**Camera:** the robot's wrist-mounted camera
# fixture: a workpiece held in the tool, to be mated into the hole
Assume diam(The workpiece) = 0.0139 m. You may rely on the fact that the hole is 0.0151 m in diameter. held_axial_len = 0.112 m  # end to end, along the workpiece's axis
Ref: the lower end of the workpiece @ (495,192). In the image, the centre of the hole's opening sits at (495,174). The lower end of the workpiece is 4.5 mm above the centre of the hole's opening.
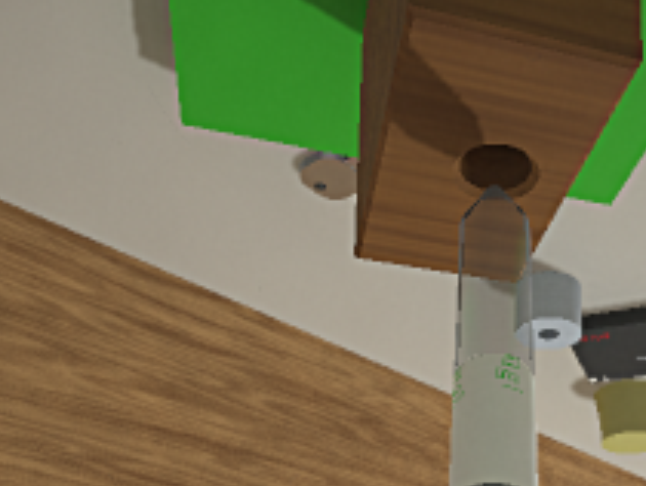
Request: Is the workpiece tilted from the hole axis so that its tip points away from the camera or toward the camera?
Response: Away
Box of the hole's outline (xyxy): [459, 149, 532, 197]
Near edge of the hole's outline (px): (495,149)
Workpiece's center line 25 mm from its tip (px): (494,270)
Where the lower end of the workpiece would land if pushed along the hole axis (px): (495,173)
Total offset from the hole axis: 0 mm
